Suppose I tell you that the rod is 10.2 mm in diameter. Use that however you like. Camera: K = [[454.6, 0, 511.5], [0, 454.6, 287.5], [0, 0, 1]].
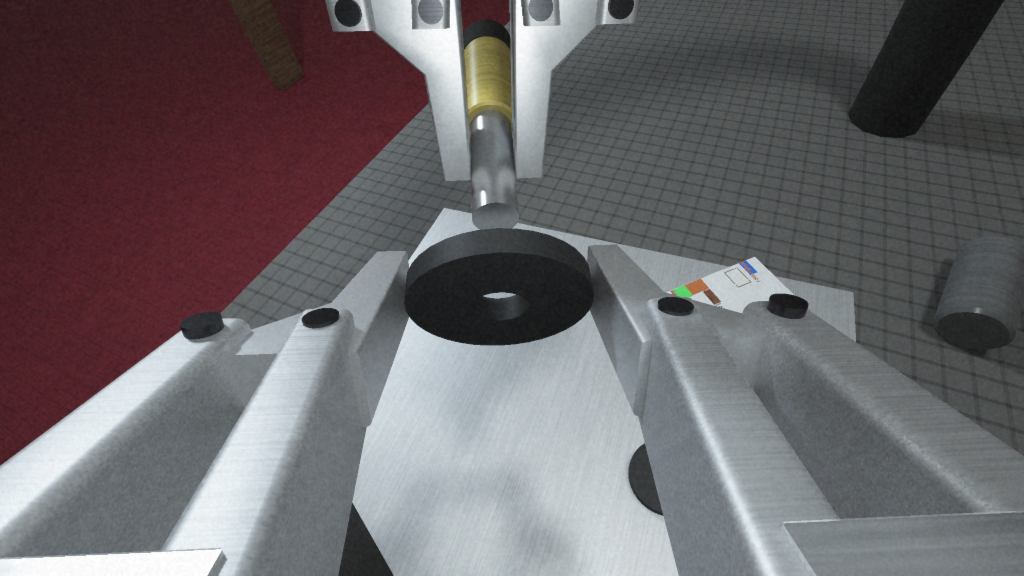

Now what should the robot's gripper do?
It's lined up and straight, so push it straight on.
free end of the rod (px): [495, 218]
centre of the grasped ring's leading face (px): [499, 284]
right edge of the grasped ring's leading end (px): [589, 280]
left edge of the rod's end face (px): [472, 219]
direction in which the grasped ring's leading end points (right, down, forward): [-0.05, -0.85, 0.52]
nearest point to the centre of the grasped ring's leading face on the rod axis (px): [499, 284]
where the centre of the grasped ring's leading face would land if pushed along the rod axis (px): [495, 218]
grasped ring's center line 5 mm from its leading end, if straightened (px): [500, 306]
